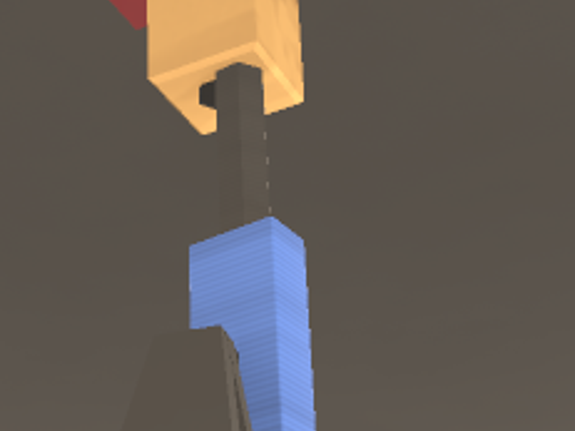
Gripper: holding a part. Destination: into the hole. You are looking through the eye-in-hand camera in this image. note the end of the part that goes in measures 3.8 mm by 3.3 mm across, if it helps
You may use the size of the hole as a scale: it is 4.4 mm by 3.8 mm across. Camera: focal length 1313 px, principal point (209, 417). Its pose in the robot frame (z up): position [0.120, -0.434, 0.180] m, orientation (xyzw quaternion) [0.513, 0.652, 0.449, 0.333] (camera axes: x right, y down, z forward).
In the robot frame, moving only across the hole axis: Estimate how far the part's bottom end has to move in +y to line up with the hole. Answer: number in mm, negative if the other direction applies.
-0.2

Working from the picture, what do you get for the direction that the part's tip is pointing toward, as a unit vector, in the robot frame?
[0.00, 0.00, -1.00]

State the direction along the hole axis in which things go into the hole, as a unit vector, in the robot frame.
[0.00, 0.00, -1.00]

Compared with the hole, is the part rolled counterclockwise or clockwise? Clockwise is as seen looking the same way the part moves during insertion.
counterclockwise

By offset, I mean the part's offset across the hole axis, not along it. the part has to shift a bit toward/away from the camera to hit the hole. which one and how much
away, 2.1 mm

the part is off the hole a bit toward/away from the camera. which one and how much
toward, 2.1 mm
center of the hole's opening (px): (227, 94)
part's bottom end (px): (239, 77)
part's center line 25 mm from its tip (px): (252, 403)
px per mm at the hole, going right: 13.8
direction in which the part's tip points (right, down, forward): [-0.03, -0.93, 0.37]
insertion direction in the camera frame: [-0.03, -0.93, 0.37]
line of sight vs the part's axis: 54°
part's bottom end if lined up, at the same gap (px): (227, 96)
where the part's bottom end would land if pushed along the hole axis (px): (239, 75)
